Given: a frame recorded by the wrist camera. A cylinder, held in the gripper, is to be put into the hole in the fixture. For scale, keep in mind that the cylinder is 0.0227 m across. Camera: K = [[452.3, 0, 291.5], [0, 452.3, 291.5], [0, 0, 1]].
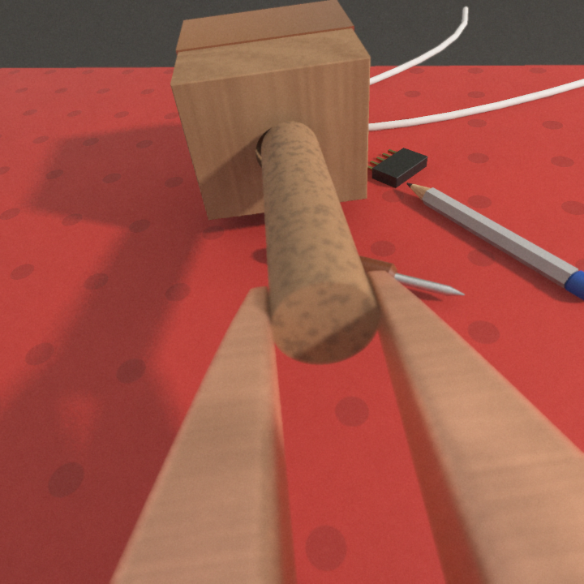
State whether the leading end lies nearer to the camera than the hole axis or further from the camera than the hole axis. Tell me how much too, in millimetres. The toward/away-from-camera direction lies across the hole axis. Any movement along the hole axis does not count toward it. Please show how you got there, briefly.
Leading end at x=290, y=151, hole at x=284, y=152
Gap along the axis ≈ 5.1 mm
Pushed straight in, it lands at x=288, y=144
Its miss has a component of 6.4 px nearer to the camera
Scale that way ≈ 2.32 px/mm
Offset = 6.4 / 2.32 = 2.8 mm
Answer: 2.8 mm nearer
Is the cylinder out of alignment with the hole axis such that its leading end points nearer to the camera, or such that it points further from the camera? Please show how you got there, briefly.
If it were straight, the cylinder would be seen about 28° from end-on
It's seen about 20° from end-on
Its rear end leans 28 - 20 = 8° nearer to the camera, so its leading end points further from the camera
Answer: Further
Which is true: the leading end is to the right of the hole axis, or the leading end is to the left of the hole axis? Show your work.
Leading end at x=290, y=151, hole at x=284, y=152
Gap along the axis ≈ 5.1 mm
Pushed straight in, it lands at x=288, y=144
Its miss has a component of 6.0 px to the right
Scale that way ≈ 2.5 px/mm
Offset = 6.0 / 2.5 = 2.4 mm
Answer: Right
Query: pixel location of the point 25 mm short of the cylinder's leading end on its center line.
x=295, y=176
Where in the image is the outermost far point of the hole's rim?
x=288, y=176
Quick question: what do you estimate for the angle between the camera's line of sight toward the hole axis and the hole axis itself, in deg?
28
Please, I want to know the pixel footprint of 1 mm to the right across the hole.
2.5
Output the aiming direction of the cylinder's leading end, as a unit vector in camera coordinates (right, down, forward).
[-0.07, -0.60, 0.80]
